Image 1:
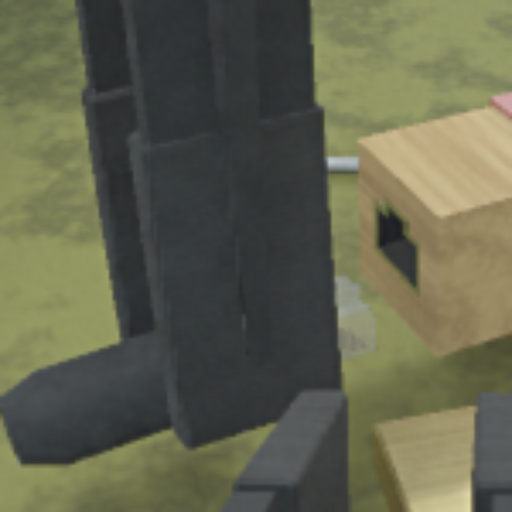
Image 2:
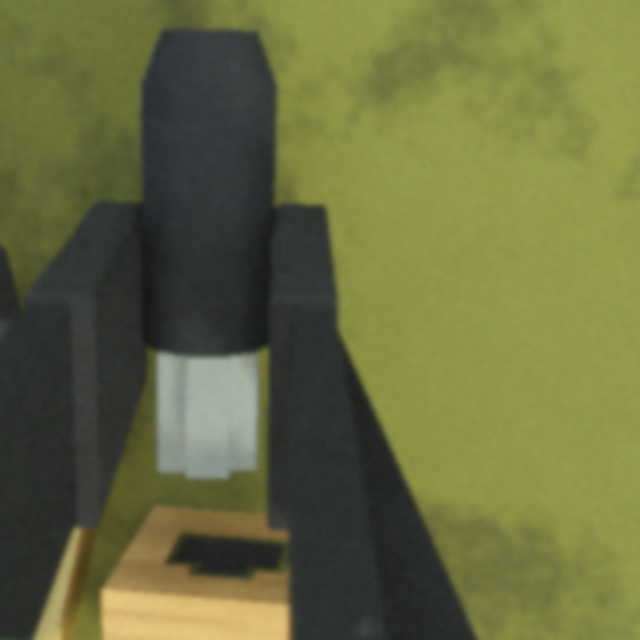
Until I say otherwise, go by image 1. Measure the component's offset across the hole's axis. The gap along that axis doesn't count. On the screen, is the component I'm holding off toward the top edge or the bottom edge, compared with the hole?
bottom
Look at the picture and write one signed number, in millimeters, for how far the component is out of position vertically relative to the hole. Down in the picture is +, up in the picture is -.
+8 mm
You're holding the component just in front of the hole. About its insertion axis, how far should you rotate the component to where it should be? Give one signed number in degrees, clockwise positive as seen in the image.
+13°
